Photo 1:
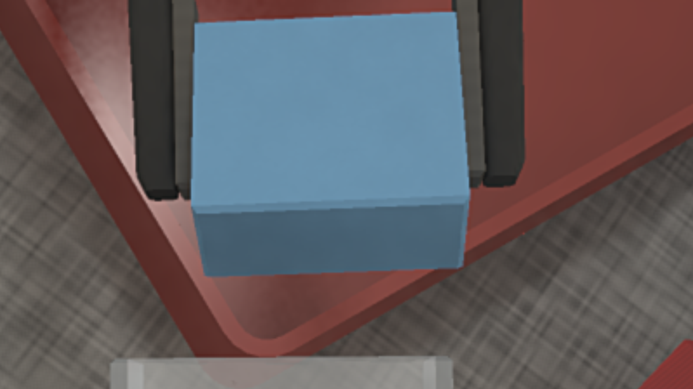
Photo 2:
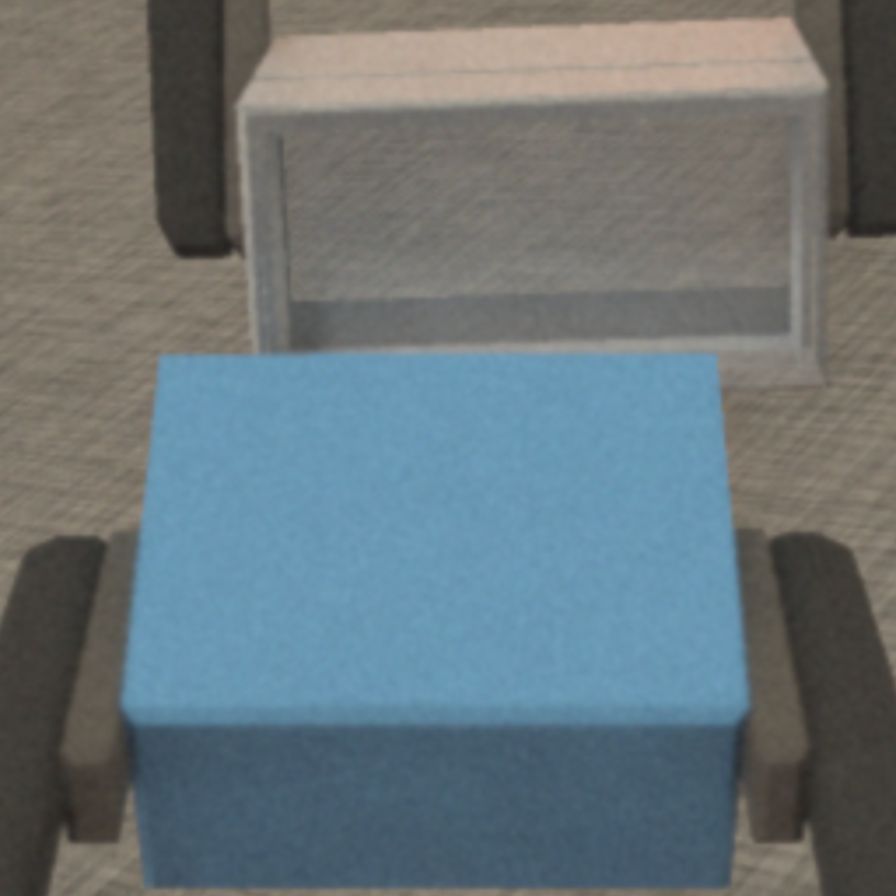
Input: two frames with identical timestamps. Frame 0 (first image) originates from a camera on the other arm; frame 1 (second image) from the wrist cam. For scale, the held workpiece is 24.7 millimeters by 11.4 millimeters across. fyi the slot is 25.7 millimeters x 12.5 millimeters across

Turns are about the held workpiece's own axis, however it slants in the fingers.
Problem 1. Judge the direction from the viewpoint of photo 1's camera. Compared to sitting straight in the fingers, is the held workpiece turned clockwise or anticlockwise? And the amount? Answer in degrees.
0.0°
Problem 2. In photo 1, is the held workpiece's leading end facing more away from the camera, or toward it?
toward
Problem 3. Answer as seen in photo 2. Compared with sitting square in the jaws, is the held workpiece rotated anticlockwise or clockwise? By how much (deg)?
0.0°
